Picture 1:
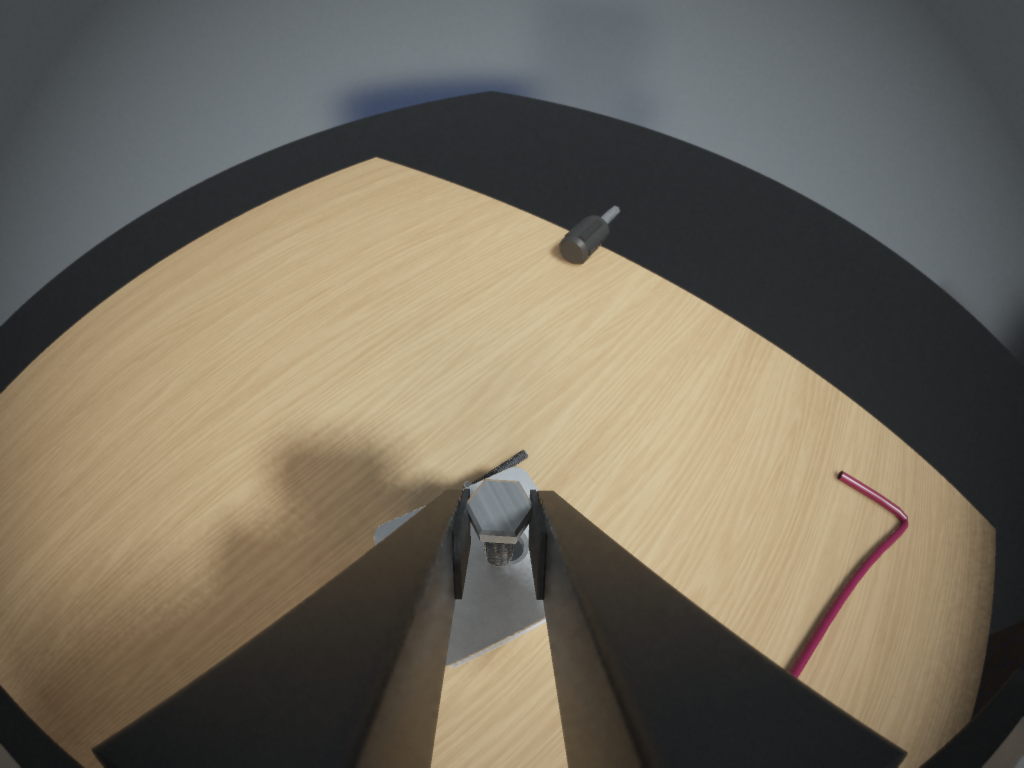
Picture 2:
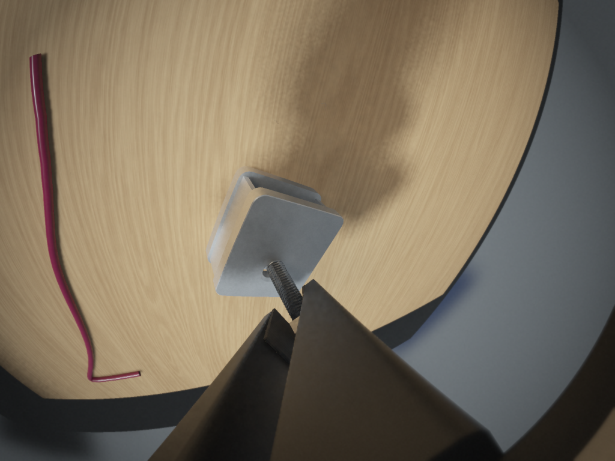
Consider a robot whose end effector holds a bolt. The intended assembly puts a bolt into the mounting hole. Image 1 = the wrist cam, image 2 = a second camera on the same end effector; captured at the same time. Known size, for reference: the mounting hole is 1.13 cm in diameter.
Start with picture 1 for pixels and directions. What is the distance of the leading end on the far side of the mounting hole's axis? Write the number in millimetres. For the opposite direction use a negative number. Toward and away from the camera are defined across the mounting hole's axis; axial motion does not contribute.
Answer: -3
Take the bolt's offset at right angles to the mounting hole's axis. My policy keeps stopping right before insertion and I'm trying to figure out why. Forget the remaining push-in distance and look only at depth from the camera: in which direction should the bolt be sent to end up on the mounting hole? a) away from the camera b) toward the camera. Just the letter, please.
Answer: a
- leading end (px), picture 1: [498, 553]
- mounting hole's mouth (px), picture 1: [508, 545]
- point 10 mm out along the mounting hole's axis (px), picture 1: [509, 536]
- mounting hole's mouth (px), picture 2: [273, 272]
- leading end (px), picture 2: [274, 266]
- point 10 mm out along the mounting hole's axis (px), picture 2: [279, 285]
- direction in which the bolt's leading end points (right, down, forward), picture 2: [-0.44, -0.58, 0.69]
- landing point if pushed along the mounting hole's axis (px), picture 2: [274, 266]
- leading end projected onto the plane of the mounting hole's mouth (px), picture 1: [498, 553]
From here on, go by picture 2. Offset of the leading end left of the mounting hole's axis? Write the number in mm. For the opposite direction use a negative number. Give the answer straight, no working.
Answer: -2
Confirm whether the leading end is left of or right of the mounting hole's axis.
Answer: right
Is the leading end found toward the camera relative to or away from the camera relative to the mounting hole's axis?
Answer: toward
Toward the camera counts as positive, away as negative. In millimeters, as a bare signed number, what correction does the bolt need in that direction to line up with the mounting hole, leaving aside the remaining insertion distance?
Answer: -4
